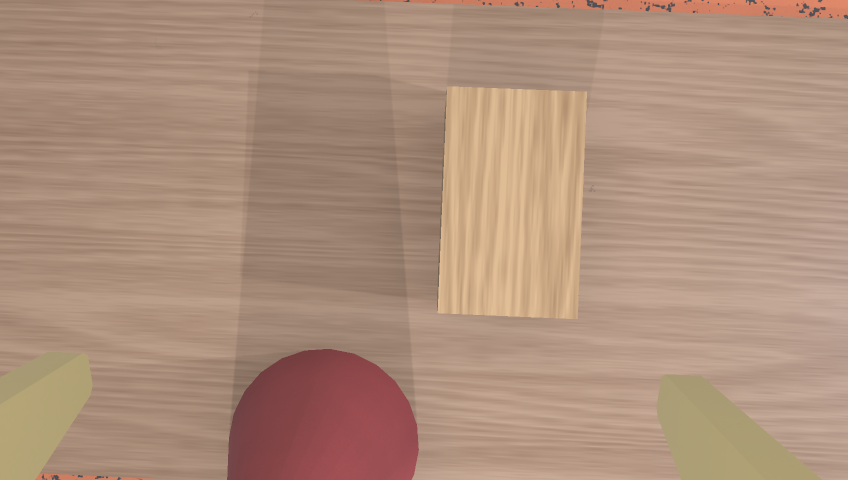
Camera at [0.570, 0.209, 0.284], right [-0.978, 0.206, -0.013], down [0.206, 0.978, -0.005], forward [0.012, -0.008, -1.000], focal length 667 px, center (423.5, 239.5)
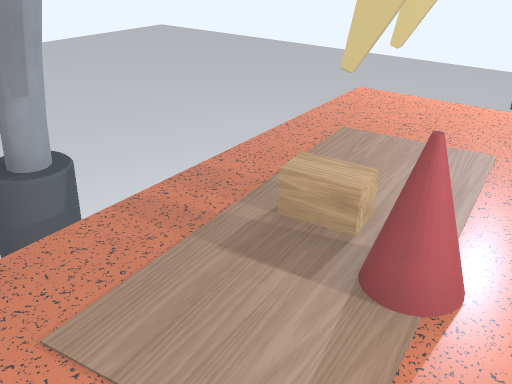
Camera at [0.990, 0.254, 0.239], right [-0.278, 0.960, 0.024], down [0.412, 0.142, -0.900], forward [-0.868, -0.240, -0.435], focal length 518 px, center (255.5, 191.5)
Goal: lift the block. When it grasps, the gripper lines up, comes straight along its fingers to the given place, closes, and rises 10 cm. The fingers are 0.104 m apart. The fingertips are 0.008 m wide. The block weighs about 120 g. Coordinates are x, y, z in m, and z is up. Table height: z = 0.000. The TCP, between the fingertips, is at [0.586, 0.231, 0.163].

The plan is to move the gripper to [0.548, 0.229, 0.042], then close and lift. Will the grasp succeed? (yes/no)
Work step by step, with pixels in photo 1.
Open fingertips: [359, 281] and [646, 291]
Their height above the table: 0.042 m
Way in: clear.
The fingers overlap it by 0.008 m from their tips.
Width at the pads: 0.049 m
Once gripped, the pads press on it head-on.
Weight: about 120 g
Center of mass: [504, 206]
The pads can hold that.
Answer: yes
